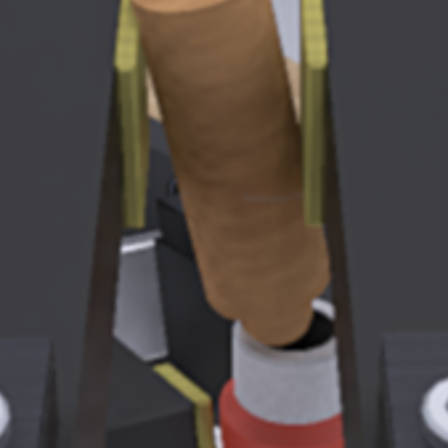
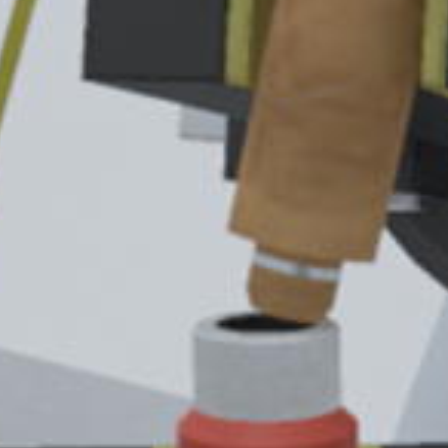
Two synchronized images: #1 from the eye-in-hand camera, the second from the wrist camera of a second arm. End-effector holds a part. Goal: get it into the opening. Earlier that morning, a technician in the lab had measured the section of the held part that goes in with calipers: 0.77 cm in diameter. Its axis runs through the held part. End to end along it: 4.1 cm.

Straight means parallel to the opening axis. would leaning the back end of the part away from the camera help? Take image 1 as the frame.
yes

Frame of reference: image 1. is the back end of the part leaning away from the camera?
no

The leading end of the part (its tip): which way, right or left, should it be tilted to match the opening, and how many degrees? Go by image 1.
Left, 10°

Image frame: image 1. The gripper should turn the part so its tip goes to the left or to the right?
So the tip goes to the left.

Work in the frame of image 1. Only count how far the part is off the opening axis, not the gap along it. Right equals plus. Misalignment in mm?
-2 mm
